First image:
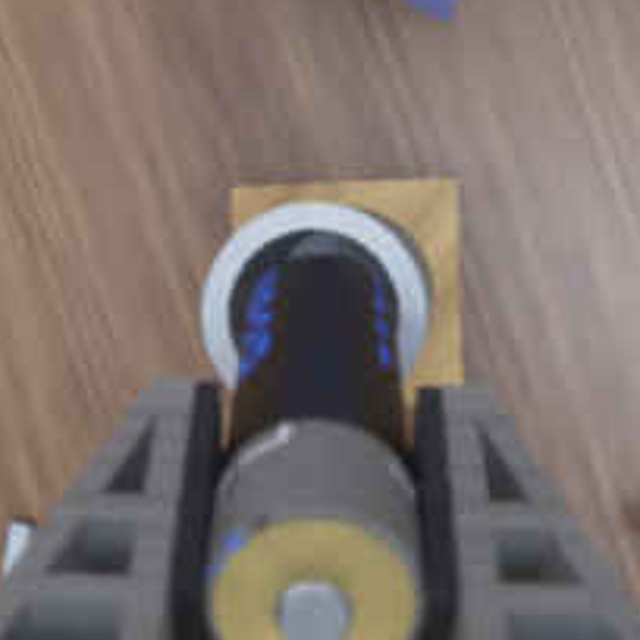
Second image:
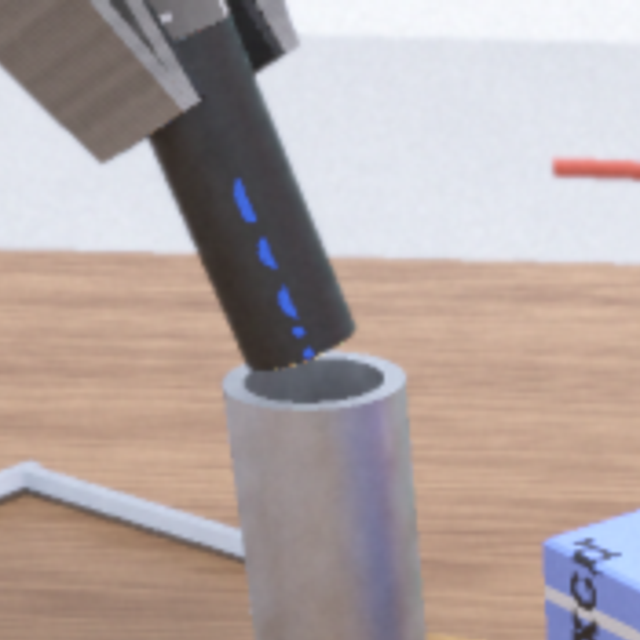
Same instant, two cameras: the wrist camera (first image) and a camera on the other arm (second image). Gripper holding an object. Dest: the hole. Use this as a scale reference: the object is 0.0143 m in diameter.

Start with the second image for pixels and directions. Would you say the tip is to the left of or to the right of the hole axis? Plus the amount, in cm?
Left, 0.10 cm
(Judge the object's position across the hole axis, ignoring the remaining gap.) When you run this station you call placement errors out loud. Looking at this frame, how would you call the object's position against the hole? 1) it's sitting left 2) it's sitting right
1
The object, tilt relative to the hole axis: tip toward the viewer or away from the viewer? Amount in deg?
Toward, 5°
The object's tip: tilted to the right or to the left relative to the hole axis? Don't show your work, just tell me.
Right
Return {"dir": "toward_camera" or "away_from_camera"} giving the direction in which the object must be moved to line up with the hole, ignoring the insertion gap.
{"dir": "away_from_camera"}
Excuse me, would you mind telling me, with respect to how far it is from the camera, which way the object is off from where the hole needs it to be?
Too near the camera
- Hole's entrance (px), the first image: (313, 315)
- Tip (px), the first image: (320, 322)
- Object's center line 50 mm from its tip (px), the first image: (313, 608)
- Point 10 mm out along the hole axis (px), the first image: (301, 322)
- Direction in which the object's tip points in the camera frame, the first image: [-0.04, -0.44, 0.90]
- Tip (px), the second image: (302, 349)
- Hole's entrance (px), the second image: (314, 379)
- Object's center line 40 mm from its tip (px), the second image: (159, 9)
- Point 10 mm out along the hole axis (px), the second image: (305, 298)
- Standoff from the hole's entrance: 0.40 cm
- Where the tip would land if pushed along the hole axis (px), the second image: (306, 382)
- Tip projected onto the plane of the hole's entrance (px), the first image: (324, 319)
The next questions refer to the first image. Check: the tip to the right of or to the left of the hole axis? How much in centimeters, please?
Right, 0.11 cm
